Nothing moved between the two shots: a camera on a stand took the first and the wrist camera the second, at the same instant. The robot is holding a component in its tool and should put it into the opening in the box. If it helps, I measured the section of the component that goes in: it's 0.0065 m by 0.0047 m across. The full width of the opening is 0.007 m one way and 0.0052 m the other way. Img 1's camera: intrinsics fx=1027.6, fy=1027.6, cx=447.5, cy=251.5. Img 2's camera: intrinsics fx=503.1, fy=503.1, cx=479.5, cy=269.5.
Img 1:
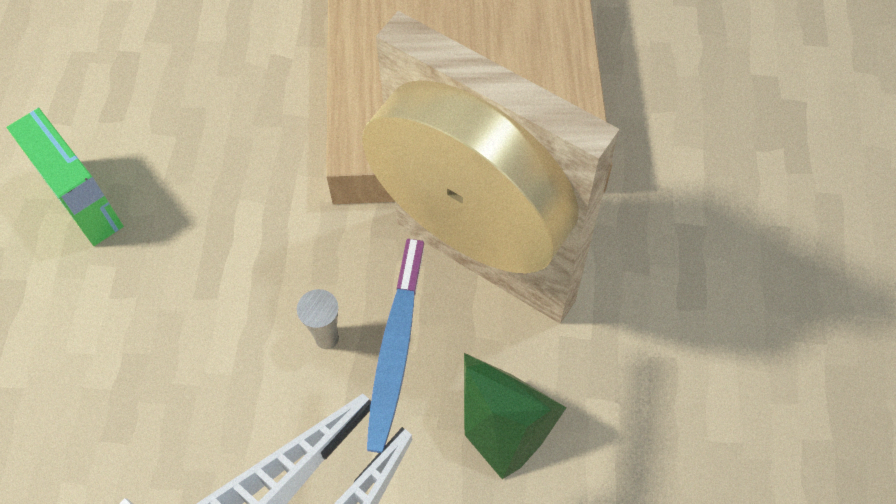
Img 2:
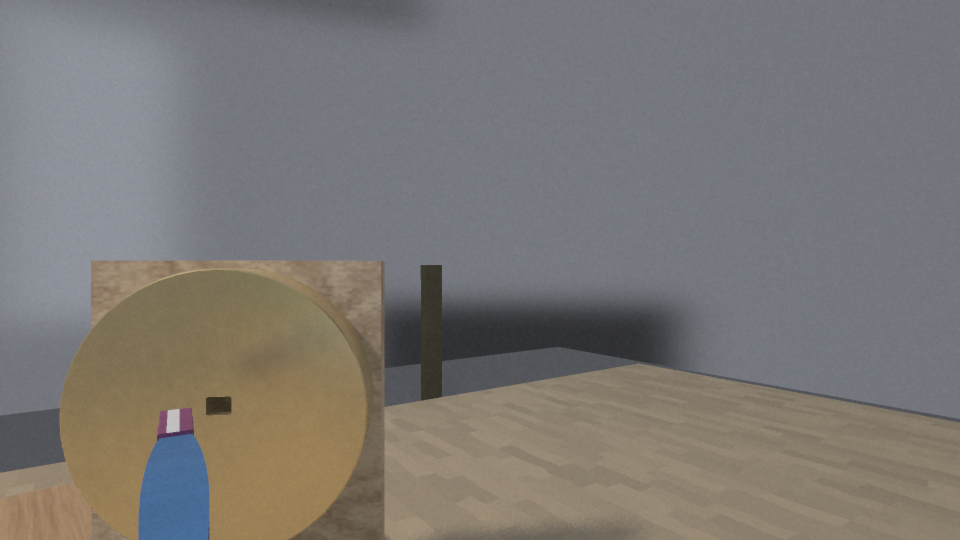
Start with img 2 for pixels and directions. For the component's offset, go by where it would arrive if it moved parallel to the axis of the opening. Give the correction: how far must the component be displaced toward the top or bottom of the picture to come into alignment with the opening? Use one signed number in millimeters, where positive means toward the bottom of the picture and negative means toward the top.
+3.8 mm
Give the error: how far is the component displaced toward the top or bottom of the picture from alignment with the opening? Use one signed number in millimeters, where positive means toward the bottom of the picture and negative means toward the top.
-3.8 mm
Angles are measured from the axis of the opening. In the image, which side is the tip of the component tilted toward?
Left
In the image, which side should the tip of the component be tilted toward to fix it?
Right
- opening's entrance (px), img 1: [454, 196]
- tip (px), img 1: [415, 242]
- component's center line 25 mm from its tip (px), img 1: [403, 306]
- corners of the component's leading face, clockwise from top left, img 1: [407, 238], [423, 240], [424, 245], [408, 243]
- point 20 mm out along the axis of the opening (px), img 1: [424, 236]
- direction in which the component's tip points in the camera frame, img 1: [0.16, -0.89, 0.43]
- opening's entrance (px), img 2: [218, 405]
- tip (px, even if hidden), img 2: [176, 418]
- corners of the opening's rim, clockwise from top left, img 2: [205, 397], [231, 396], [231, 414], [205, 415]
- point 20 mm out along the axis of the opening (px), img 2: [185, 427]
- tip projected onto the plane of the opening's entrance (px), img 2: [218, 392]
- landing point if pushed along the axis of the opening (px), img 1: [454, 190]
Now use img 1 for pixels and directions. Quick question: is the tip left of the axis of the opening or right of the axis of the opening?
left
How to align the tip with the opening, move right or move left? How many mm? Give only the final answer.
1.1 mm right
